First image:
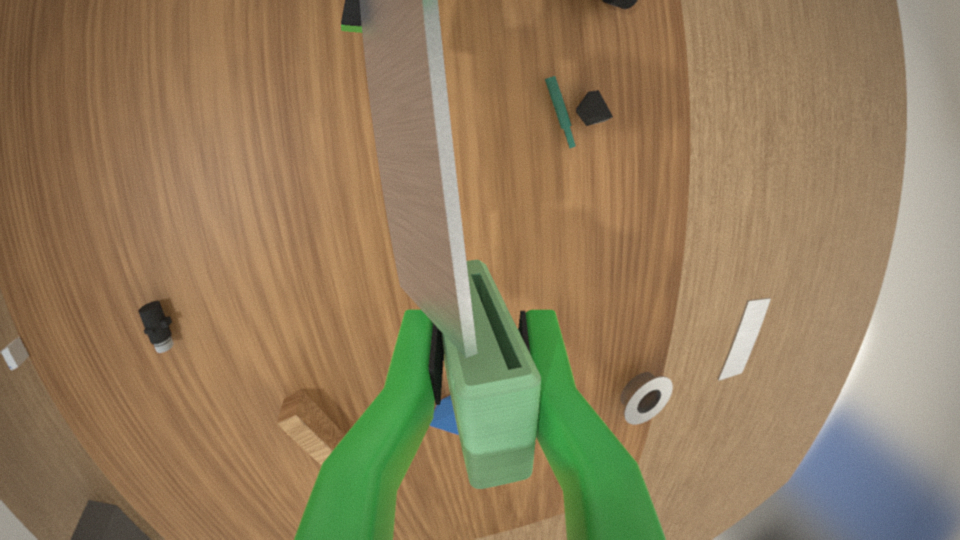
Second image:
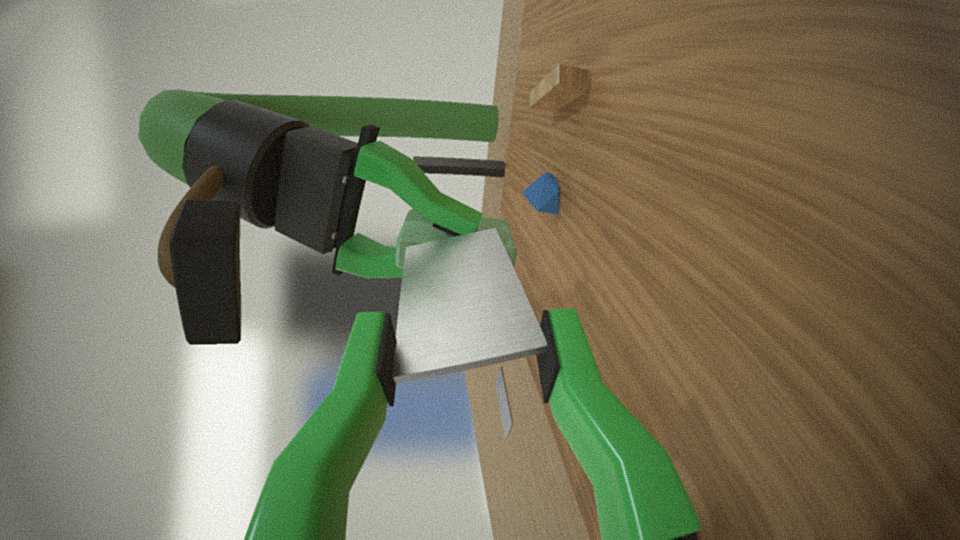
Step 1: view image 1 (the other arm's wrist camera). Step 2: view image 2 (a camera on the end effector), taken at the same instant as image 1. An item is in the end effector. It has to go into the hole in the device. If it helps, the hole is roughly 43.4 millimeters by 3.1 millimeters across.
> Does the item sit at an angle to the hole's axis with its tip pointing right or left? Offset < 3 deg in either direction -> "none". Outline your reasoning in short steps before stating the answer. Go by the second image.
Tip at [451, 239]
50 mm back along its center line: [459, 295]
If it were straight, that would be at [446, 298]
The difference has a component of 13.0 px right
At about 2.86 px/mm, that's 13.0 / 2.86 = 4.5 mm
Its tail end leans asin(4.5 / 50) = 5° that way, so its tip points left
Answer: left

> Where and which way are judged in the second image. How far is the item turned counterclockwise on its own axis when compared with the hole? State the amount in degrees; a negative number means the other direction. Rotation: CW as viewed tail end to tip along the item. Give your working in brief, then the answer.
Across its tip, its midline runs from [406, 249] to [495, 230]
Matched to the hole, that would run from [405, 236] to [495, 243]
So it's rolled about 18° counterclockwise
Answer: +18

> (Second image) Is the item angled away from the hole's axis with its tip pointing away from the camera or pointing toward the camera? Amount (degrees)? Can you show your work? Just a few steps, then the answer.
Tip at [451, 239]
50 mm back along its center line: [459, 295]
If it were straight, that would be at [446, 298]
The difference has a component of 3.0 px toward the camera
At about 2.4 px/mm, that's 3.0 / 2.4 = 1.2 mm
Its tail end leans asin(1.2 / 50) = 1° that way, so its tip points away from the camera
Answer: away, 1 deg

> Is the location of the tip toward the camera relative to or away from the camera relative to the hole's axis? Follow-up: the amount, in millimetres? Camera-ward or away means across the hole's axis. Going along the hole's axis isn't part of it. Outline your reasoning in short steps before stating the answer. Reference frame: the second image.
The second image: tip at [451, 239], hole at [447, 266]
The first image: tip at [431, 314], hole at [491, 312]
Let g be the gap along the axis, d the offset away from the second image's camera, and s the offset to the right in the second image
s ≈ 0.6 mm
In the second image it looks -12.5 mm out along the axis: 0.47 g + 0.88 d = -12.5
In the first image it looks 0.1 mm out along the axis: 0.82 g + 0.13 d + 0.55 s = 0.1
Solving: g = 2.2 mm, d = -15.4 mm
Answer: toward, 15.4 mm

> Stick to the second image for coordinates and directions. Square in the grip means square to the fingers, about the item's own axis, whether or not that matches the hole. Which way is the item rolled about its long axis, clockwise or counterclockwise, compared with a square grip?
counterclockwise

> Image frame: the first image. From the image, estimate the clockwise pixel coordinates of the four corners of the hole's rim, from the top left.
[470, 274], [480, 272], [522, 367], [508, 370]

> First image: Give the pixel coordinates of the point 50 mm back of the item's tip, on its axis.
[399, 106]

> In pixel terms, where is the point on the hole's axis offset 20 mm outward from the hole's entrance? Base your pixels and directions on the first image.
[488, 241]

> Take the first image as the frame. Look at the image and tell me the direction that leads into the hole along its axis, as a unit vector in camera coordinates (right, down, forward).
[0.05, 0.88, 0.47]

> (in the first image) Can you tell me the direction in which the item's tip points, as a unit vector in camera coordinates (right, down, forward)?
[0.10, 0.91, 0.39]

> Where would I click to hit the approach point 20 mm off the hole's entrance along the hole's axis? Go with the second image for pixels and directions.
[445, 287]

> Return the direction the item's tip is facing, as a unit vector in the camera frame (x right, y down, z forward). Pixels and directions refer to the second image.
[-0.13, -0.46, 0.88]

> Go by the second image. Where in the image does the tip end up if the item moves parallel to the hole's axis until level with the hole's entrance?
[451, 238]

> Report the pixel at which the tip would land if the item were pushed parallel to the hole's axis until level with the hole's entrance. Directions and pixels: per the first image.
[432, 321]

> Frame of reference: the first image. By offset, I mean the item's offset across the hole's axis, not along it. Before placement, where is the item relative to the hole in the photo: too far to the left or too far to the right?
It's too far to the left.
